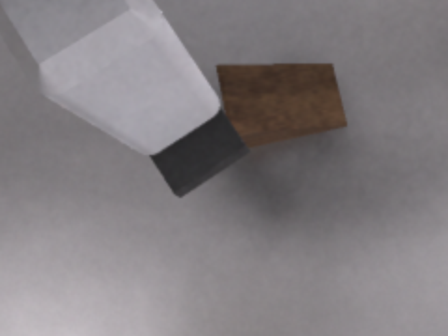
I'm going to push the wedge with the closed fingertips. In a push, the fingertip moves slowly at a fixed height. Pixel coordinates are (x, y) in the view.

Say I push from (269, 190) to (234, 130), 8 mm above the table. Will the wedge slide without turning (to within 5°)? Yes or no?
No
